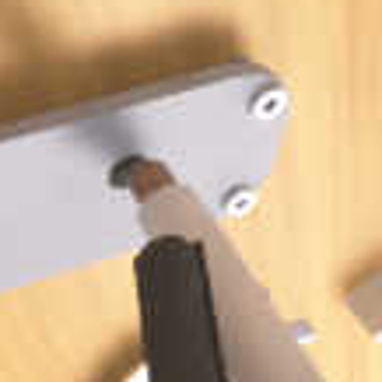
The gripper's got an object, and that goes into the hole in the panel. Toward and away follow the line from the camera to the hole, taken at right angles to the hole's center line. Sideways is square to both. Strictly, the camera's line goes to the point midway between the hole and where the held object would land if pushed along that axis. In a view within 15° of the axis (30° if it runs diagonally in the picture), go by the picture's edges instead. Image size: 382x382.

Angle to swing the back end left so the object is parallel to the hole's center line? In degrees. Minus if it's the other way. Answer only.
-3
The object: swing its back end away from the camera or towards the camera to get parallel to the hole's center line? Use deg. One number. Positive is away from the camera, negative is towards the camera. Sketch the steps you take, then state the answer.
If it were straight, the object would be seen about 56° from end-on
It's seen about 48° from end-on
Its back end leans 56 - 48 = 8° towards the camera, so its tip points away from the camera
Answer: +8
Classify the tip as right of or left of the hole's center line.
right
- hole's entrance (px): [129, 172]
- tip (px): [147, 175]
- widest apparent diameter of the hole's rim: 45 px
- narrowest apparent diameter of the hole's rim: 26 px
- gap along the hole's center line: 2.7 mm
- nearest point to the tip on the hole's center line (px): [138, 185]
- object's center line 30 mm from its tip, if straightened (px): [281, 359]
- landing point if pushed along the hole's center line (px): [137, 162]
